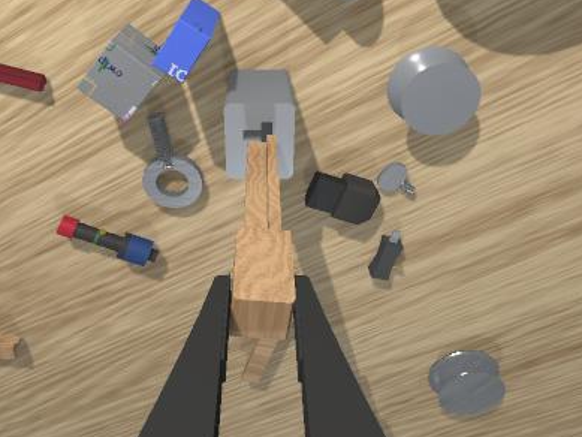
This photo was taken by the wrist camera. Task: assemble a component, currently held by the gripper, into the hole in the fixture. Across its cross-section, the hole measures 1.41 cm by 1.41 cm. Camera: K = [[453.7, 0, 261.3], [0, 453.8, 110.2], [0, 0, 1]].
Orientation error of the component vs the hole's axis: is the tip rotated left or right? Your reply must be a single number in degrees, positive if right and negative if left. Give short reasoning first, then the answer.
Tip at (261, 144)
50 mm back along its center line: (261, 214)
If it were straight, that would be at (262, 209)
The difference has a component of 0.8 px left
At about 2.61 px/mm, that's 0.8 / 2.61 = 0.3 mm
Its tail end leans asin(0.3 / 50) = 0° that way
=> 0
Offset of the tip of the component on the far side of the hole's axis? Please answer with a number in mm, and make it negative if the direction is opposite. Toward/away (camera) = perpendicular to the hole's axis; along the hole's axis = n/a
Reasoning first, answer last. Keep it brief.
Tip at (261, 144), hole at (257, 134)
Gap along the axis ≈ 2.8 mm
Pushed straight in, it lands at (261, 142)
Its miss has a component of 7.1 px away from the camera
Scale that way ≈ 1.81 px/mm
Offset = 7.1 / 1.81 = 3.9 mm
=> 3.9
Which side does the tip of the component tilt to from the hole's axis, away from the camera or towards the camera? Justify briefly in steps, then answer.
If it were straight, the component would be seen about 30° from end-on
It's seen about 32° from end-on
Its tail end leans 32 - 30 = 2° away from the camera, so its tip points towards the camera
=> Towards
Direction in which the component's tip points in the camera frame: [0.00, -0.46, 0.89]
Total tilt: 2°
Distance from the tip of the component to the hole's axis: 4.3 mm
